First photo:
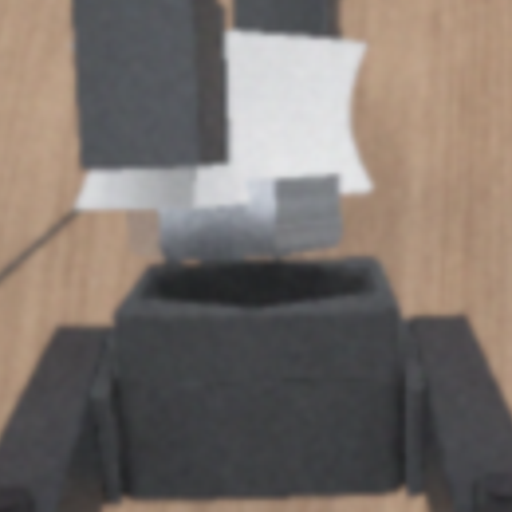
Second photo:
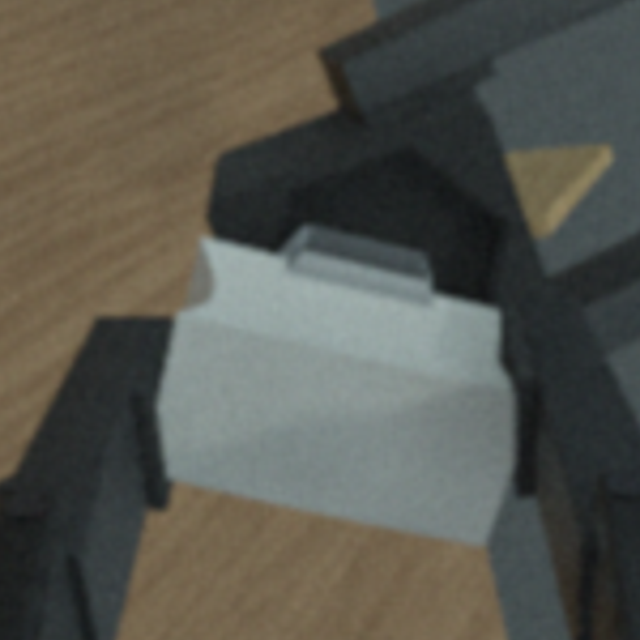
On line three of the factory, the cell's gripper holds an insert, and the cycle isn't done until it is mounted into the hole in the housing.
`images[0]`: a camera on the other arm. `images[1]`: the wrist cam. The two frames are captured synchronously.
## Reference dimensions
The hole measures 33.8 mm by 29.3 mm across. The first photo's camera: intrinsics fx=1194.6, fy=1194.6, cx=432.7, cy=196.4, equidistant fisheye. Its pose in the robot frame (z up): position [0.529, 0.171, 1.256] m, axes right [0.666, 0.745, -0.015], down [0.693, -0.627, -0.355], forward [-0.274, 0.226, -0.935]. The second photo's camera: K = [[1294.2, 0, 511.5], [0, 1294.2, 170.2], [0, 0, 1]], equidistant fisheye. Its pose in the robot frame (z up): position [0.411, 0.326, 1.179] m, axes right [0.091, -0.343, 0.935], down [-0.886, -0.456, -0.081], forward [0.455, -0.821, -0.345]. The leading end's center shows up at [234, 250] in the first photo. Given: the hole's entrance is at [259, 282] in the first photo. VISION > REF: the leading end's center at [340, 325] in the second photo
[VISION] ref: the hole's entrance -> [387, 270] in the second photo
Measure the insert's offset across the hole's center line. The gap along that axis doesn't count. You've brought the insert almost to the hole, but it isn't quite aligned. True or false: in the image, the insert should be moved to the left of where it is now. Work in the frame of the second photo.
False
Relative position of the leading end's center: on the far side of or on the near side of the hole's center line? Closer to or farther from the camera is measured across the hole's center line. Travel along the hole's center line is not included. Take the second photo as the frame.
Far side
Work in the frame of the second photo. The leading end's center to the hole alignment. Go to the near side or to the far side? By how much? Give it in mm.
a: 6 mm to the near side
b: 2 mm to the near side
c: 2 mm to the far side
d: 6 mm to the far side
a
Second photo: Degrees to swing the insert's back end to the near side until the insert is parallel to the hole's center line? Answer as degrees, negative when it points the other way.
+2
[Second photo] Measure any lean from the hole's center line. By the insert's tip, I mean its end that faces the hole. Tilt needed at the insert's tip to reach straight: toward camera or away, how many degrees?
Away, 2°
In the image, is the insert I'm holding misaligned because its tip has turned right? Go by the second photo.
Yes
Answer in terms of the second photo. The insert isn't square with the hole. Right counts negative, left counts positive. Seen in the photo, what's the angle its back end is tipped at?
3°
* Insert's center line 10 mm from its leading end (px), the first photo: [230, 181]
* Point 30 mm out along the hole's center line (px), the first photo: [253, 62]
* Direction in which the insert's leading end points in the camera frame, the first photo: [0.04, 1.00, 0.05]
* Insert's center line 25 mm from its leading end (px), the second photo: [337, 416]
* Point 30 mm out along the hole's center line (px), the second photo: [407, 364]
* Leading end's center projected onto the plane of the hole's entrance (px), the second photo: [339, 316]
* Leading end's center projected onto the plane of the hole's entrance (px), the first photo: [234, 272]
